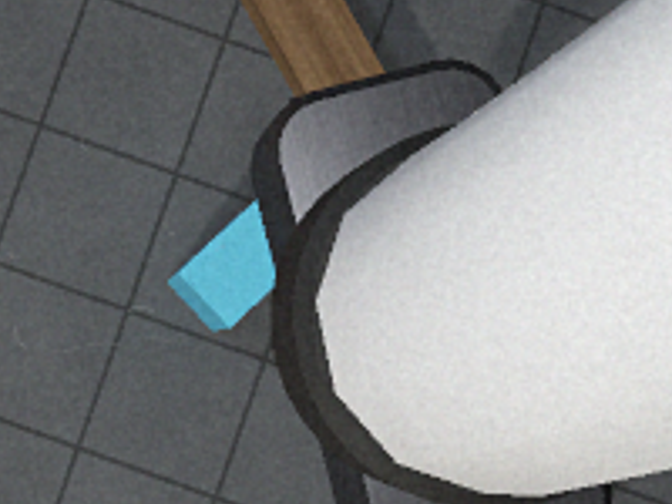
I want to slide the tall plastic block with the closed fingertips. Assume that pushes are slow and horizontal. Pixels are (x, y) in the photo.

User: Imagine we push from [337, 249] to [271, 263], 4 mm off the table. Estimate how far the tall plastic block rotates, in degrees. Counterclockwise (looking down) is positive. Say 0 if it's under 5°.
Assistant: 0

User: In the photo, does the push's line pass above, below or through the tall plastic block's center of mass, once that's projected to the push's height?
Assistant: Through it

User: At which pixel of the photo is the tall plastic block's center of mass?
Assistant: [233, 268]

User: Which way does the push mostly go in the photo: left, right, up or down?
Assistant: left
